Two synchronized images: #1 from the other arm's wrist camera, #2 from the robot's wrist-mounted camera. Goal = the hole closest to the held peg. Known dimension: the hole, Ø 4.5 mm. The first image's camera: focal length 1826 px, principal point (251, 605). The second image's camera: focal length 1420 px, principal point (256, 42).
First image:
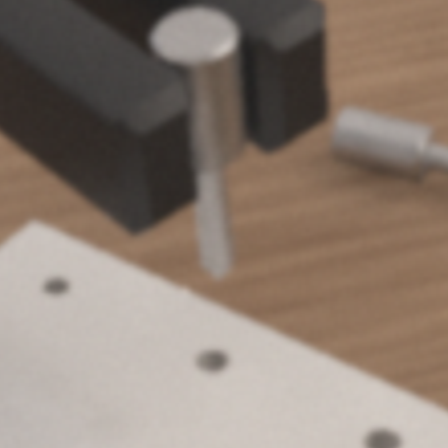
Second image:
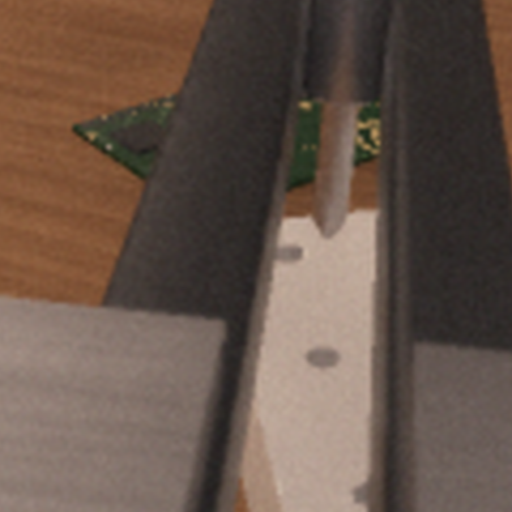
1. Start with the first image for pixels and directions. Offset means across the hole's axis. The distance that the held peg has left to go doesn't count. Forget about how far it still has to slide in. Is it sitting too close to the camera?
Yes
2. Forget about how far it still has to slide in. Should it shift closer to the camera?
No
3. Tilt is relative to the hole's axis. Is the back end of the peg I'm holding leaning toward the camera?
Yes.
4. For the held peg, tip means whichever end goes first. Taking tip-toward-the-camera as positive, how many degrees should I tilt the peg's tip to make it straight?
4 degrees
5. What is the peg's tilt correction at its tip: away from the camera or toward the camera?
The tip needs 4° toward the camera.
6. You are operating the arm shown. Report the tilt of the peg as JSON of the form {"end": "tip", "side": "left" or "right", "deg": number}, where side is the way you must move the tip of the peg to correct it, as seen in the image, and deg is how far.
{"end": "tip", "side": "left", "deg": 4}
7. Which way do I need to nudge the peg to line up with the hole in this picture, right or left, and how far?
Left, 1.1 mm
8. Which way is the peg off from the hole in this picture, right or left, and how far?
Right, 1.1 mm
